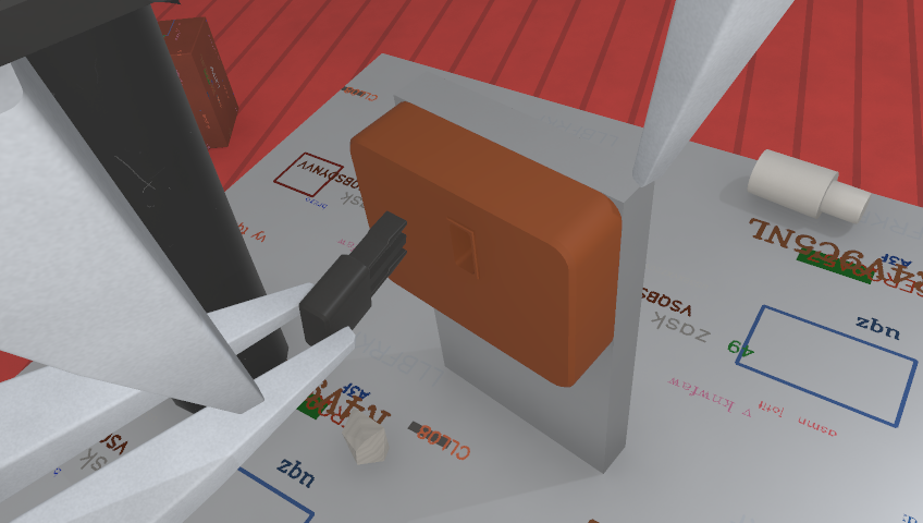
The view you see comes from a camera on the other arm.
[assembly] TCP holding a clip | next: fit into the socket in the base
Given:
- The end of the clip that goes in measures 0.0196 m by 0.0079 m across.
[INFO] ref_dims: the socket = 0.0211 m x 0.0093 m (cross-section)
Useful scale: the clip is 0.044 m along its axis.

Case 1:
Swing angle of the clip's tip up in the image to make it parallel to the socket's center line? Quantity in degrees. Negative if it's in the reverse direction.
-9
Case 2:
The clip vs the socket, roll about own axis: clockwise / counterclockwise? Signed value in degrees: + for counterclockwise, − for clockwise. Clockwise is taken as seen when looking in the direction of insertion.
-12
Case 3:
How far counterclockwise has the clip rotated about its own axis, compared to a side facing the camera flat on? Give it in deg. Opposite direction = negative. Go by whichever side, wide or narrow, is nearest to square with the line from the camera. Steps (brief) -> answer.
Across its tip, its midline runs from (386, 227) to (407, 237)
Square to the camera, that would run from (387, 224) to (406, 240)
So it's rolled about 23° counterclockwise
Final answer: 23
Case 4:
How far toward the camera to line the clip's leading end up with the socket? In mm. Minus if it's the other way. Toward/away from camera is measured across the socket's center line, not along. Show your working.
Tip at (396, 232), socket at (462, 249)
Gap along the axis ≈ 18.1 mm
Pushed straight in, it lands at (434, 201)
Its miss has a component of 10.3 px toward the camera
Scale that way ≈ 1.41 px/mm
Offset = 10.3 / 1.41 = 7.3 mm
Final answer: -7.3
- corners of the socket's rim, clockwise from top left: (449, 222), (469, 233), (475, 275), (455, 264)
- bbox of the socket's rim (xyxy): [449, 222, 475, 275]
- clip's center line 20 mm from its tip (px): (361, 275)
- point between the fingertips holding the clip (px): (335, 312)
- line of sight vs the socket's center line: 62°
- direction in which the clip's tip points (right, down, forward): [0.51, -0.68, 0.52]
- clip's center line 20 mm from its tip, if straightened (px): (352, 269)
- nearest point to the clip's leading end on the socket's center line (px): (426, 281)
